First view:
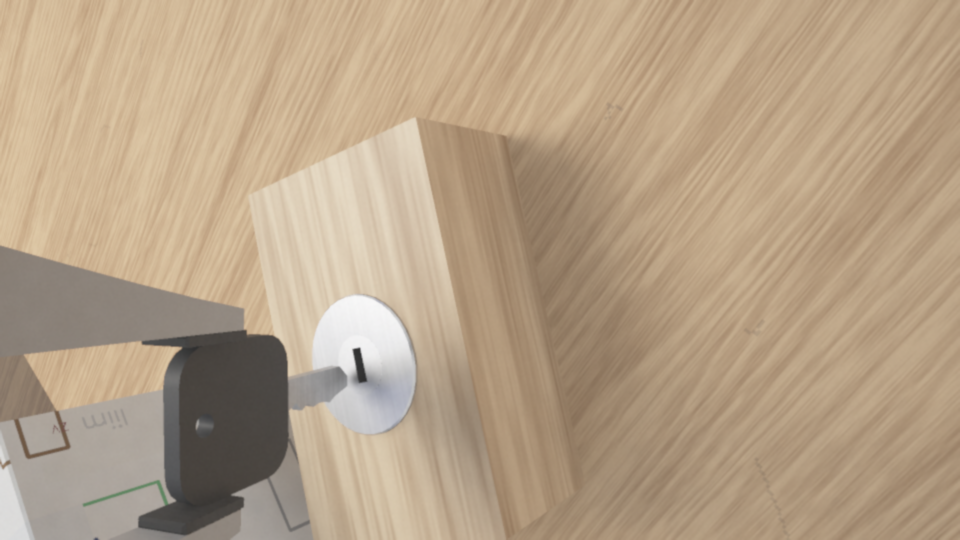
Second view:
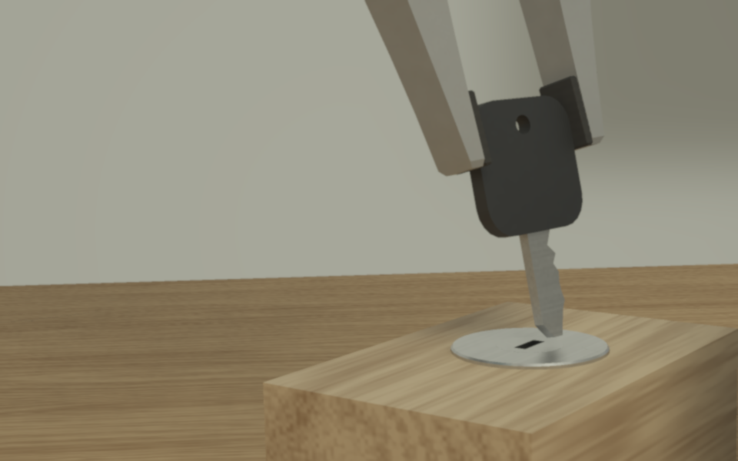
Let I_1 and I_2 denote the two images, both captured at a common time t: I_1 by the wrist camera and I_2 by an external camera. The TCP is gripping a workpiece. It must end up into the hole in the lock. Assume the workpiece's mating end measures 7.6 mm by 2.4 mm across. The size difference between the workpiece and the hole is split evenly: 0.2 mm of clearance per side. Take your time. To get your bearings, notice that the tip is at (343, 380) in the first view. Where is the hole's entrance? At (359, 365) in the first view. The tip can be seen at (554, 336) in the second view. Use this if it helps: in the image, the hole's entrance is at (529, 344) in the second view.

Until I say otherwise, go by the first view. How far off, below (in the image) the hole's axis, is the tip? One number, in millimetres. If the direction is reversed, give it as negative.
2.5

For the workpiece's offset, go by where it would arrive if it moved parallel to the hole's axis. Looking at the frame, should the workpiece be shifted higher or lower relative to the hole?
Higher

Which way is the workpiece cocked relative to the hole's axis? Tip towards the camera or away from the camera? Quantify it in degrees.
12° away

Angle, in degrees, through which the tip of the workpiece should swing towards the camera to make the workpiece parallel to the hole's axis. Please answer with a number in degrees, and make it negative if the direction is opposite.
12

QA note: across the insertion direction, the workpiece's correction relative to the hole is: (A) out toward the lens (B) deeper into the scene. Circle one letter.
A

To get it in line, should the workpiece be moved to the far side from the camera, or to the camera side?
To the camera side, 4.4 mm.

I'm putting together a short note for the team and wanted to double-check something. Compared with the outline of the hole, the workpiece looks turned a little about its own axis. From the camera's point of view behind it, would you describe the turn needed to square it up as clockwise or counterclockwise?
Counterclockwise

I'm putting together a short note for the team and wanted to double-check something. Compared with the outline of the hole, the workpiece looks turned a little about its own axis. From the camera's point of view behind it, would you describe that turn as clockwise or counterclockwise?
Clockwise

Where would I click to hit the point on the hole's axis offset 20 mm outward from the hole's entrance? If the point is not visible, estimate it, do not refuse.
(289, 381)

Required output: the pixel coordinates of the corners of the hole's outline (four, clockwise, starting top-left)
(352, 348), (360, 346), (367, 381), (359, 383)

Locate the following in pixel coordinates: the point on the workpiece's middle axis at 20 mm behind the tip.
(286, 397)

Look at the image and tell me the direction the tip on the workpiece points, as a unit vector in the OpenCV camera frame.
[0.38, -0.03, 0.92]

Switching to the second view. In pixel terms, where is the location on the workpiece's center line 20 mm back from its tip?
(537, 239)

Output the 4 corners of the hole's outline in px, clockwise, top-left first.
(513, 347), (533, 340), (545, 341), (525, 349)

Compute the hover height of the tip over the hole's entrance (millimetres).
1.7

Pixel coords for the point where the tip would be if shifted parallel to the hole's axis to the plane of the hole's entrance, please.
(554, 344)

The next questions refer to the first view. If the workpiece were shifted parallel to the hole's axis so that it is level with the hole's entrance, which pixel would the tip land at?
(348, 379)
